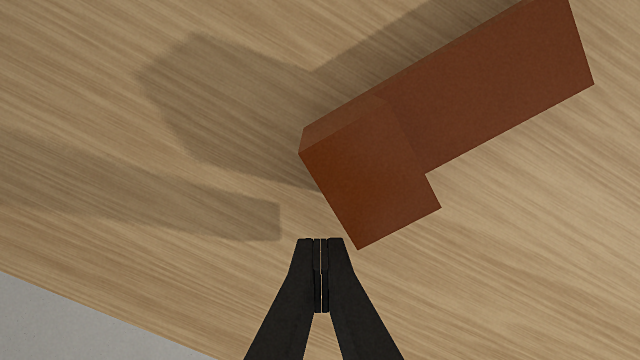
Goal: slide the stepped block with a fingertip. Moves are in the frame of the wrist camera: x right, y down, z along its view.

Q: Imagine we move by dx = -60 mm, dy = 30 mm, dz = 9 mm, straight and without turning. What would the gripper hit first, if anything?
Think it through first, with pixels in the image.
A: Path of the gripper's tip: (320, 258) to (174, 326)
Height above the table: 19 mm to 19 mm
Nothing is in the way.
Answer: Nothing

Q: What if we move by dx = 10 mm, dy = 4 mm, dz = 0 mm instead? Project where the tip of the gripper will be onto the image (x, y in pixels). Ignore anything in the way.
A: (346, 267)

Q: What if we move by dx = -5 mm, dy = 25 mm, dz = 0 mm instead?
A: (308, 324)

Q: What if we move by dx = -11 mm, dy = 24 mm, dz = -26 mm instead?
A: (284, 354)

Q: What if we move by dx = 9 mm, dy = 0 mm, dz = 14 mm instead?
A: (342, 250)
